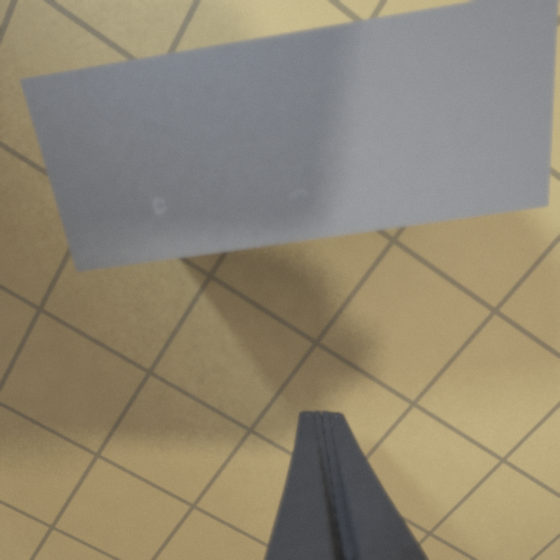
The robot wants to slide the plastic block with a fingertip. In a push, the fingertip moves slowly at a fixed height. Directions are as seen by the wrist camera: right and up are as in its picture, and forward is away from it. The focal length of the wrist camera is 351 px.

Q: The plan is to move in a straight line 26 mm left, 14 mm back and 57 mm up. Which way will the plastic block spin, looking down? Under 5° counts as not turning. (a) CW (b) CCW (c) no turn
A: a
